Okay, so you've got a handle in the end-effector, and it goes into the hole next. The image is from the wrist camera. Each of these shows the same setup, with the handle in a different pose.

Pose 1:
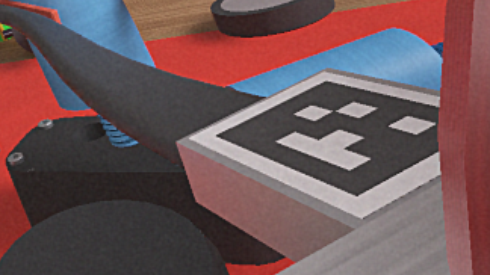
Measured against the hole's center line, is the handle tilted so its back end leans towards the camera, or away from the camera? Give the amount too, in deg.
1.8 degrees away
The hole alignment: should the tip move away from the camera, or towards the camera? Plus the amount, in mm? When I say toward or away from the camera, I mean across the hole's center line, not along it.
28.9 mm away
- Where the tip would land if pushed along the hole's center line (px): [144, 171]
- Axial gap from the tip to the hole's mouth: 9.0 mm

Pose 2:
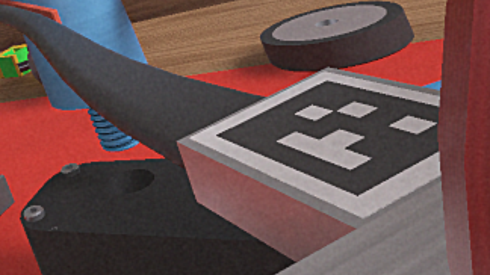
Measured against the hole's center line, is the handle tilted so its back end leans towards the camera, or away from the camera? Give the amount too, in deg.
0.0 degrees
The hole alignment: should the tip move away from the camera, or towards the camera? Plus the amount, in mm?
3.7 mm towards
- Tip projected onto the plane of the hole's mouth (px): [134, 172]
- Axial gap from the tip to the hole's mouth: 7.5 mm

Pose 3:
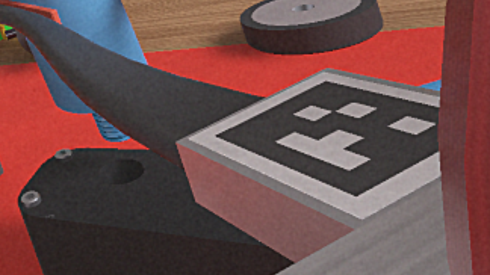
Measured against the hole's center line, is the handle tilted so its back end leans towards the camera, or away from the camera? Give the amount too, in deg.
6.8 degrees towards
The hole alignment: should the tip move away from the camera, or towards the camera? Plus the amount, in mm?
3.9 mm towards
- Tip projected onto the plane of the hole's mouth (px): [130, 160]
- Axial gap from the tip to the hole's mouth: 8.4 mm

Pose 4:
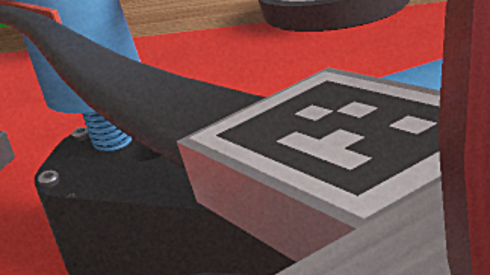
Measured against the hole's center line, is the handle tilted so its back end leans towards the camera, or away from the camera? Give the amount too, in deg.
0.3 degrees away
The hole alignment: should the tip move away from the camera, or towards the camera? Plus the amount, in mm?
6.1 mm towards
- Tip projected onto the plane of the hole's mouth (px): [112, 142]
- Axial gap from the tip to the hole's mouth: 0.2 mm

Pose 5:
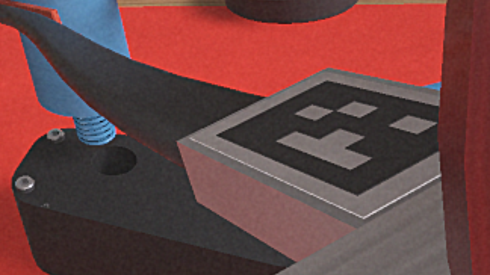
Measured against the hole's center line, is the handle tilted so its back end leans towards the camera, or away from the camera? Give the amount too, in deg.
0.0 degrees
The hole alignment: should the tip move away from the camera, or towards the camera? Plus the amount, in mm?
3.6 mm towards
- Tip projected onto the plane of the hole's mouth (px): [101, 152]
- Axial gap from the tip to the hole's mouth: 5.8 mm
